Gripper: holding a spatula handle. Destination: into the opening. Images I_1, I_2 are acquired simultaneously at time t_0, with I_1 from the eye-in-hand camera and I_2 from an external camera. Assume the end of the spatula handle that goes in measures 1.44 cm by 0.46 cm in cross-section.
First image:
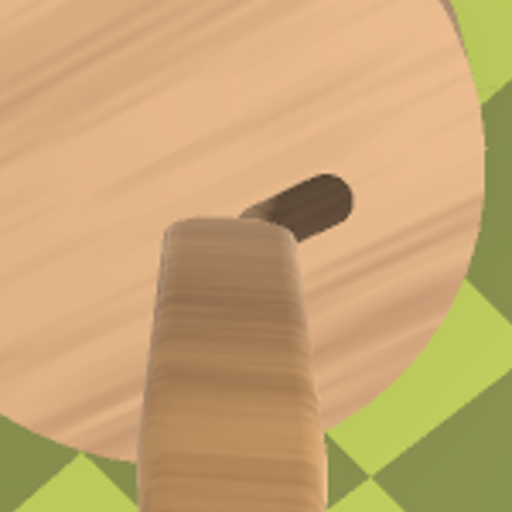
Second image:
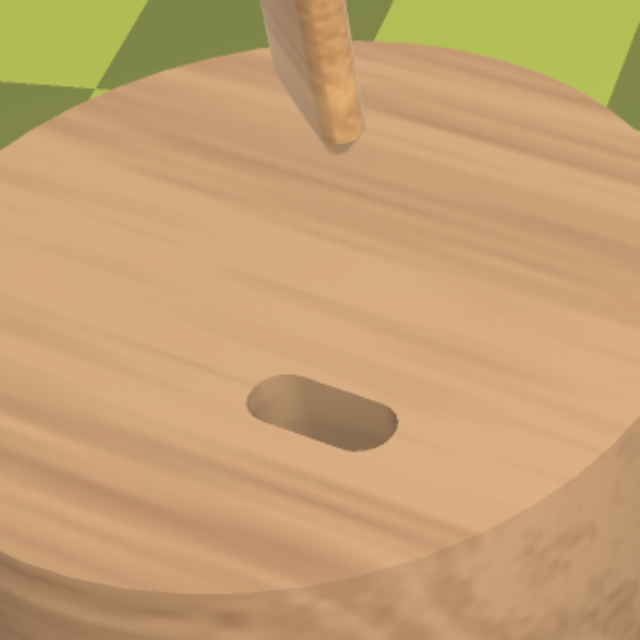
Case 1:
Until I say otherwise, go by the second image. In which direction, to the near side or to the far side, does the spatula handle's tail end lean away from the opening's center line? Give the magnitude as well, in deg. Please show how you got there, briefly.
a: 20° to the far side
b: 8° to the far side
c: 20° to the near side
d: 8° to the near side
If it were straight, the spatula handle would be seen about 54° from end-on
It's seen about 46° from end-on
Its tail end leans 54 - 46 = 8° to the near side, so its leading end points to the far side
So: d

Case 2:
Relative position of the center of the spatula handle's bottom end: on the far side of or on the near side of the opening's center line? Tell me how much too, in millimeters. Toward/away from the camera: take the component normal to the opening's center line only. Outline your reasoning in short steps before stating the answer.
The second image: leading end at [324, 125], opening at [321, 412]
The first image: leading end at [229, 229], opening at [293, 216]
Let g be the gap along the axis, d the offset away from the second image's camera, and s the offset to the right in the second image
s ≈ 5.8 mm
In the second image it looks 26.7 mm out along the axis: 0.75 g + 0.67 d - 0.01 s = 26.7
In the first image it looks -6.4 mm across the axis (right is positive): -0.99 d + 0.12 s = -6.4
Solving: g = 29.3 mm, d = 7.2 mm
So: Far side, 7.2 mm

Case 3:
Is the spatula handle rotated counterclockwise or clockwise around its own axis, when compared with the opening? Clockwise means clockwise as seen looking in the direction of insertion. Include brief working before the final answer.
Across its leading end, its midline runs from [311, 130] to [337, 119]
Matched to the opening, that would run from [316, 134] to [332, 116]
So it's rolled about 32° clockwise
So: Clockwise

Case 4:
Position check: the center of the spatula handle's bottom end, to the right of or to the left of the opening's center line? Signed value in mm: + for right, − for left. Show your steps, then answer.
Leading end at [324, 125], opening at [321, 412]
Gap along the axis ≈ 29.5 mm
Pushed straight in, it lands at [368, 355]
Its miss has a component of 57.1 px right
Scale that way ≈ 9.79 px/mm
Offset = 57.1 / 9.79 = 5.8 mm
So: 5.8
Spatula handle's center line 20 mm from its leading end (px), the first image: [230, 306]
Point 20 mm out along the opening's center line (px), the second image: [289, 259]
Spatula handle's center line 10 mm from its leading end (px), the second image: [310, 47]
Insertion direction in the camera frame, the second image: [0.10, 0.69, 0.71]
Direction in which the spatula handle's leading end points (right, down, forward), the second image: [0.07, 0.59, 0.81]
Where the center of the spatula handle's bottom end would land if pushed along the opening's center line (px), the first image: [258, 158]
